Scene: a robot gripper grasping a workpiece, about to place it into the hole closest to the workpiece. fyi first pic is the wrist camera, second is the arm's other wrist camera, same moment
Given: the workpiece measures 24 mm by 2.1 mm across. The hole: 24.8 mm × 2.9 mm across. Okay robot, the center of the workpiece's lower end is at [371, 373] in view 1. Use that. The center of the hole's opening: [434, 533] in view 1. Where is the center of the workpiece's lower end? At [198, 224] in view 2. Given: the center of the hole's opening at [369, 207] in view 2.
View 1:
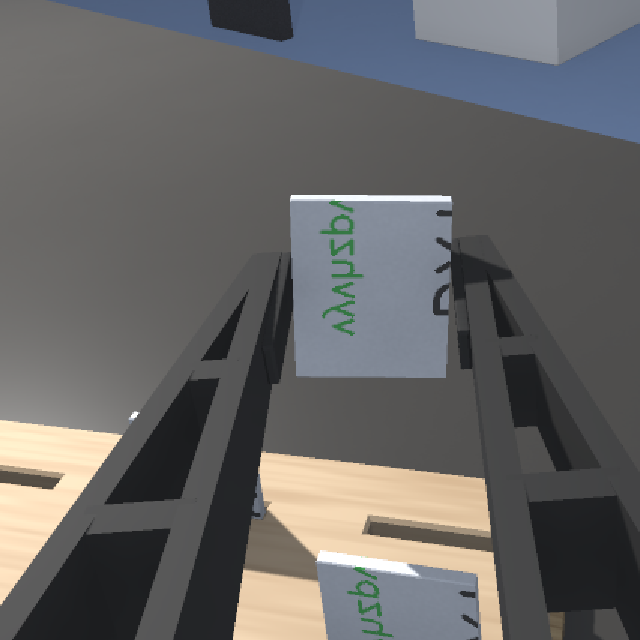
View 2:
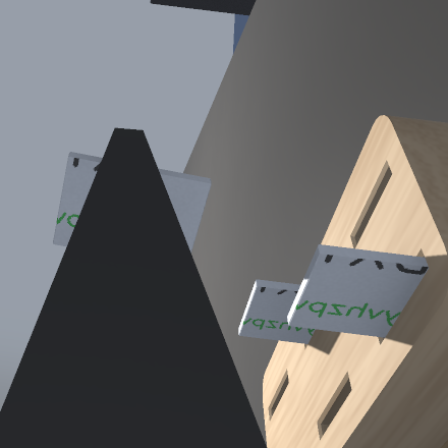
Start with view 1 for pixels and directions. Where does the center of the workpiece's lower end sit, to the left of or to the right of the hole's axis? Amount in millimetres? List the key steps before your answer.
Leading end at [371, 373], hole at [434, 533]
Gap along the axis ≈ 38.6 mm
Pushed straight in, it lands at [390, 554]
Its miss has a component of 45.7 px to the left
Scale that way ≈ 5.63 px/mm
Offset = 45.7 / 5.63 = 8.1 mm
Answer: 8.1 mm left
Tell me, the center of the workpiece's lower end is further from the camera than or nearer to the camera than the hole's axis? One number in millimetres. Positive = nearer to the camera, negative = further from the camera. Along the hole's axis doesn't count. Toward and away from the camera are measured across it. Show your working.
View 1: leading end at [371, 373], hole at [434, 533]
View 2: leading end at [198, 224], hole at [369, 207]
Let g be the gap along the axis, d the offset away from view 1's camera, and s the offset to the right in view 1
s ≈ -8.1 mm
In view 1 it looks 23.3 mm out along the axis: 0.67 g + 0.74 d + 0.03 s = 23.3
In view 2 it looks 36.1 mm out along the axis: 0.92 g + 0.33 d - 0.18 s = 36.1
Solving: g = 38.9 mm, d = -3.4 mm
Answer: 3.4
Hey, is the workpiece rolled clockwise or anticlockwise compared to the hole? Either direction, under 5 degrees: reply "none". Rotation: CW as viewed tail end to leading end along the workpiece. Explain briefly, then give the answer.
Across its leading end, its midline runs from [296, 373] to [445, 374]
Matched to the hole, that would run from [300, 361] to [444, 386]
So it's rolled about 13° anticlockwise
Answer: anticlockwise
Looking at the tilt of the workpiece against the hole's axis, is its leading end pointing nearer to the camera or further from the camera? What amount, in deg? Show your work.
If it were straight, the workpiece would be seen about 52° from end-on
It's seen about 50° from end-on
Its tail end leans 52 - 50 = 2° nearer to the camera, so its leading end points further from the camera
Answer: 2 degrees further
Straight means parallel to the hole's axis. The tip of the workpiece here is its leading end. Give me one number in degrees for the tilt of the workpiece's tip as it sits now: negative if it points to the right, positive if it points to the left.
+5°
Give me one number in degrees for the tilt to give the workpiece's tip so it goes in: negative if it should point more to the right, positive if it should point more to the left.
-5°
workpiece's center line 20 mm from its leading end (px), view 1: [371, 267]
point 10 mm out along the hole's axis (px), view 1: [430, 490]
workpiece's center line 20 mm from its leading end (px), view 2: [112, 208]
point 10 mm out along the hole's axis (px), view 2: [326, 201]
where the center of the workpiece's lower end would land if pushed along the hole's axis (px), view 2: [366, 245]
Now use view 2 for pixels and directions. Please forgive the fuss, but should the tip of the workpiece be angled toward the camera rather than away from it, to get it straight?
Yes
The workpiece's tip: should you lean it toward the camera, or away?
toward
